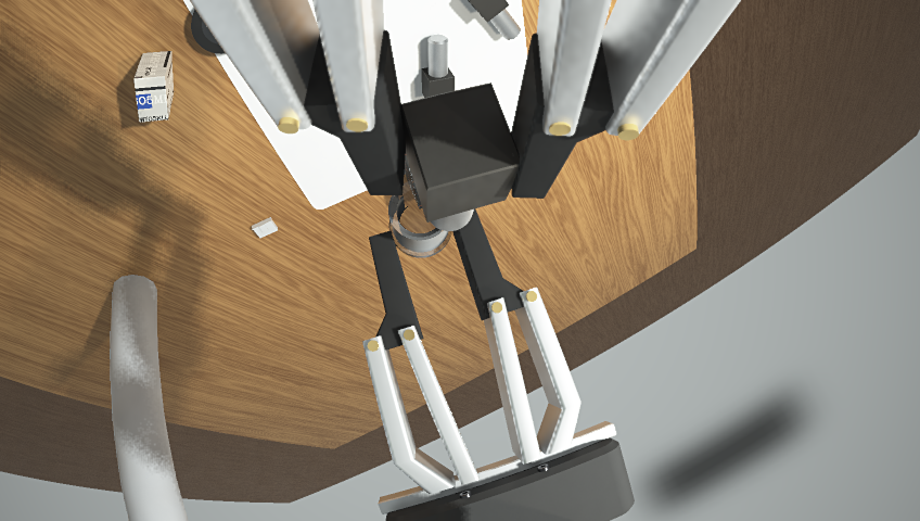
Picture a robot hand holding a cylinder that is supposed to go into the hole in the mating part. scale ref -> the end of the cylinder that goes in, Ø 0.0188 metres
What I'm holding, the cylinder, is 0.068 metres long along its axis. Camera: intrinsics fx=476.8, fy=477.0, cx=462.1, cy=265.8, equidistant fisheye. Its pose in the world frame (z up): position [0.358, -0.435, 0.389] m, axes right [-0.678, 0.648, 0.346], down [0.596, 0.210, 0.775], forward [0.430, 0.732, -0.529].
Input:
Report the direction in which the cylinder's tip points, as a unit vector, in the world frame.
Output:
[0.58, 0.71, -0.41]
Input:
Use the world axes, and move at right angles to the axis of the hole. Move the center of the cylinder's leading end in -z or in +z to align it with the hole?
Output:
-z
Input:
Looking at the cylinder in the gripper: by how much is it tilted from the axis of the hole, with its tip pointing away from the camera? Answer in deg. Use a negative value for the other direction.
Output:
0
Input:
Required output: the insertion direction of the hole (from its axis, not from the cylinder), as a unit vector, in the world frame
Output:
[0.58, 0.71, -0.41]
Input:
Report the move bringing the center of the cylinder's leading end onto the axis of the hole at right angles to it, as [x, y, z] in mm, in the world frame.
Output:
[7.0, -7.9, -3.9]
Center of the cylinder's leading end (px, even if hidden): [448, 209]
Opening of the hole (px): [420, 209]
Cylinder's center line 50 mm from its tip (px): [456, 159]
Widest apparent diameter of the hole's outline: 48 px
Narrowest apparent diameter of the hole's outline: 46 px
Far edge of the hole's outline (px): [421, 186]
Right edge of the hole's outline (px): [444, 210]
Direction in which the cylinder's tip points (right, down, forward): [-0.07, 0.18, 0.98]
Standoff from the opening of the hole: 1.5 mm
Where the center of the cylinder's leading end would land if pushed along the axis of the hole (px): [448, 210]
